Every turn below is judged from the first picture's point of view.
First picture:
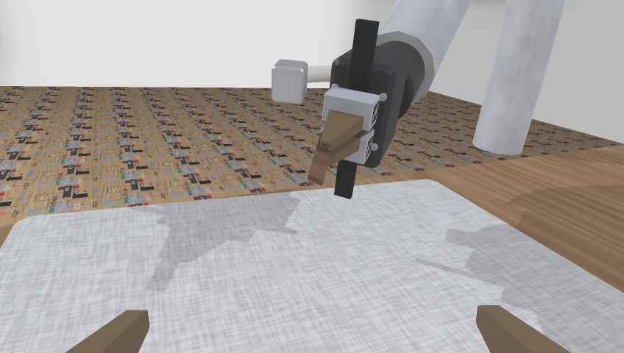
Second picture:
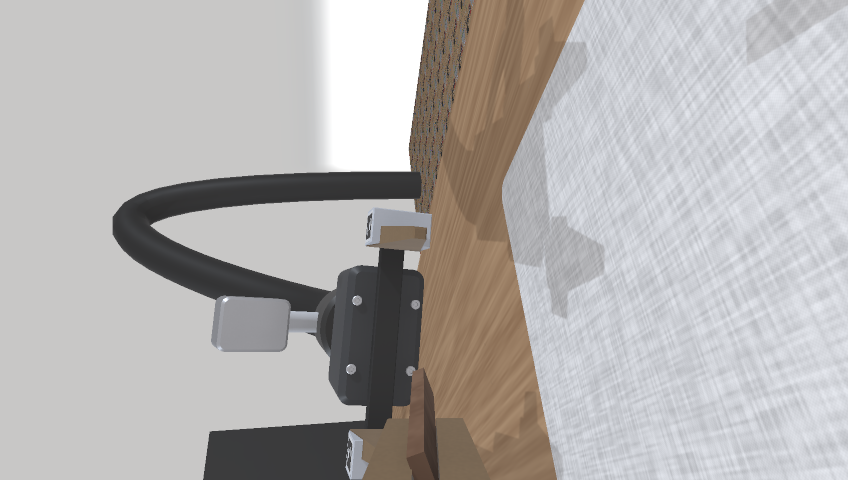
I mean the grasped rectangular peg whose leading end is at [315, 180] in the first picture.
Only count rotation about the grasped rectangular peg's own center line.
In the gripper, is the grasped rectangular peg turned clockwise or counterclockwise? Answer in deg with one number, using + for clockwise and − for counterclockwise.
19

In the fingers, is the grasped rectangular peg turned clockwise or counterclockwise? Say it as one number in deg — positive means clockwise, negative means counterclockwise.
19

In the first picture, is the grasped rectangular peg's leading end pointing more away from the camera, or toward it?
Toward
